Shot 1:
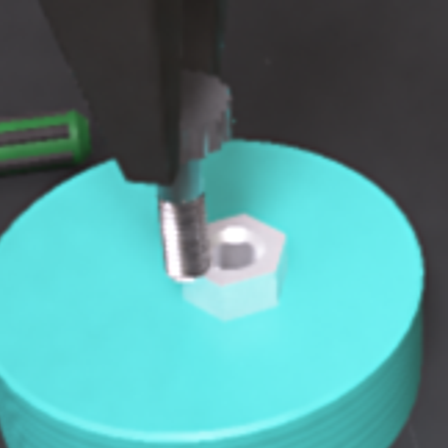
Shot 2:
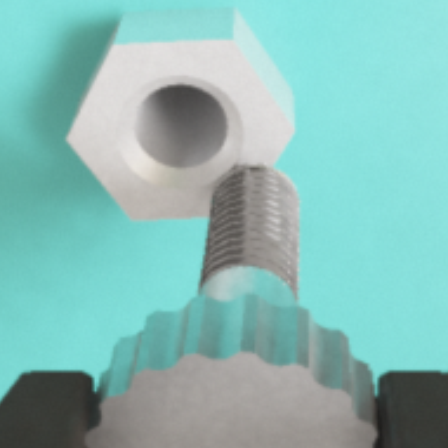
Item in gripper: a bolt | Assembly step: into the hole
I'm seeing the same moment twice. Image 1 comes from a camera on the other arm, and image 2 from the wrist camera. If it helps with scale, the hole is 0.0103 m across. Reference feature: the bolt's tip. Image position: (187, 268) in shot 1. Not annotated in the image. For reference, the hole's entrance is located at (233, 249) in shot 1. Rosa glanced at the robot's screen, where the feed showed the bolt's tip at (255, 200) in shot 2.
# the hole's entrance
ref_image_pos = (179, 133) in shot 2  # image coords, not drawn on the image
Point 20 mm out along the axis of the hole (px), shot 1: (227, 178)
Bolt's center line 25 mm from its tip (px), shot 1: (178, 176)
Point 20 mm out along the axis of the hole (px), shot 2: (166, 227)
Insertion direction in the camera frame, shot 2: [0.02, -0.69, 0.73]
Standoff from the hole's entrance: 0.3 mm
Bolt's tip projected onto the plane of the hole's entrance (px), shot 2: (255, 198)
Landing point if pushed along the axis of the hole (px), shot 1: (187, 269)
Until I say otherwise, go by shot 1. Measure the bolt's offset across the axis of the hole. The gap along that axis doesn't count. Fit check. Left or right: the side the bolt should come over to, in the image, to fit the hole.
Right
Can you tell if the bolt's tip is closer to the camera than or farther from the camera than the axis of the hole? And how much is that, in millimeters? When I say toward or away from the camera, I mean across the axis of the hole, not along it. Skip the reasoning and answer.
Closer, 5.1 mm
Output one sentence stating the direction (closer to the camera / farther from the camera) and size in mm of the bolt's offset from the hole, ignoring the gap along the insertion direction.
The bolt is 5.1 mm closer to the camera.
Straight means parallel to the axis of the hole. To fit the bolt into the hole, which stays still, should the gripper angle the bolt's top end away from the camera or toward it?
Angle the top end 2 degrees toward the camera.
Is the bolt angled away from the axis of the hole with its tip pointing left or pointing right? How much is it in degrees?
Left, 1°
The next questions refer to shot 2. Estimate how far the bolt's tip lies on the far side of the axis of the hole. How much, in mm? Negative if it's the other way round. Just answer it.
7.5
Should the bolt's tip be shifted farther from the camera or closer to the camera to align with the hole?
Closer
